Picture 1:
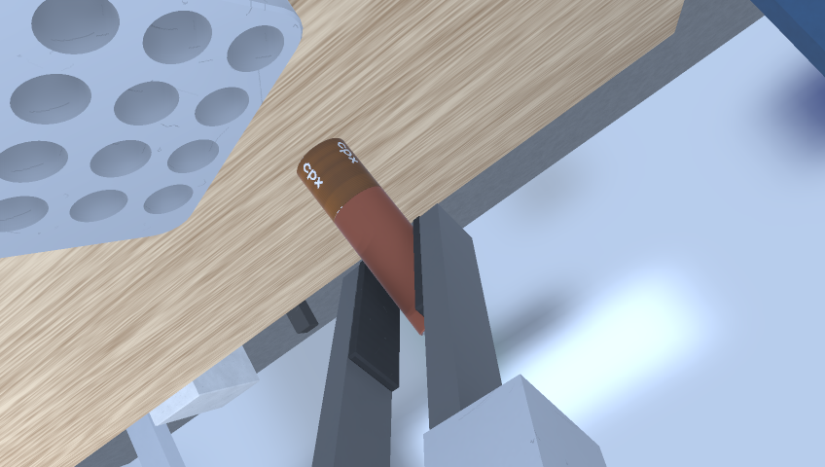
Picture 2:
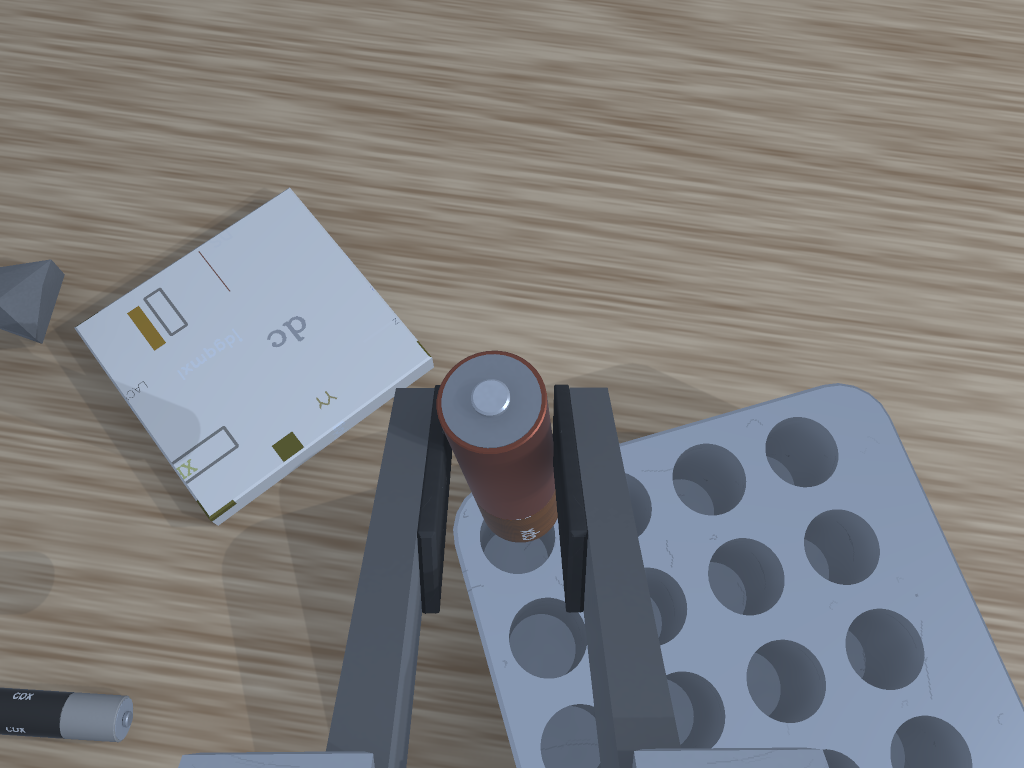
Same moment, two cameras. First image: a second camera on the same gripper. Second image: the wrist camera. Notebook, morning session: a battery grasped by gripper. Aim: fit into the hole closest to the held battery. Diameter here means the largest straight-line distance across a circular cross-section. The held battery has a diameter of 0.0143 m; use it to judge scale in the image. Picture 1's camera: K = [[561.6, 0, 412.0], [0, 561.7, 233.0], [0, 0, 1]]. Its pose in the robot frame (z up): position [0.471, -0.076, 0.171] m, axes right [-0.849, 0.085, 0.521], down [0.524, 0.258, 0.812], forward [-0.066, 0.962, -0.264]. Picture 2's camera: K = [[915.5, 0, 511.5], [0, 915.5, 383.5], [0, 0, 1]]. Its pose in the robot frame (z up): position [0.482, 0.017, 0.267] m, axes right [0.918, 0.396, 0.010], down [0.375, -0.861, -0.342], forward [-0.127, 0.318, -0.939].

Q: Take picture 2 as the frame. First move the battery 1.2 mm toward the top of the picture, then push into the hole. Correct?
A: Not yet. Tilt the battery's back end 5.4° right and 2.7° toward the bottom of the picture, pivoting on its tip. Then make that move, and guide it straight in.
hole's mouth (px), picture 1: (256, 49)
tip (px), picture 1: (320, 157)
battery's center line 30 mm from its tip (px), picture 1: (392, 249)
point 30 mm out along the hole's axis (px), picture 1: (309, 135)
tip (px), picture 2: (520, 503)
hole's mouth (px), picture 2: (517, 535)
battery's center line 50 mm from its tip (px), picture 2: (491, 400)
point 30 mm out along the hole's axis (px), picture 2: (519, 505)
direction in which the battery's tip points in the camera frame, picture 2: [0.08, 0.38, 0.92]
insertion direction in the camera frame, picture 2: [-0.01, 0.34, 0.94]
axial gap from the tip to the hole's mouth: 37.5 mm
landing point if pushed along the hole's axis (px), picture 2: (517, 541)
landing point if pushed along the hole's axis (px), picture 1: (253, 48)
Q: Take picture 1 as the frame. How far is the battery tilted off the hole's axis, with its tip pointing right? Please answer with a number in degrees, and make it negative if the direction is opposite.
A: -6.0
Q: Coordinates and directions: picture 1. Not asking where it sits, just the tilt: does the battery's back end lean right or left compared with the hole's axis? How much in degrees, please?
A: right, 6.0°
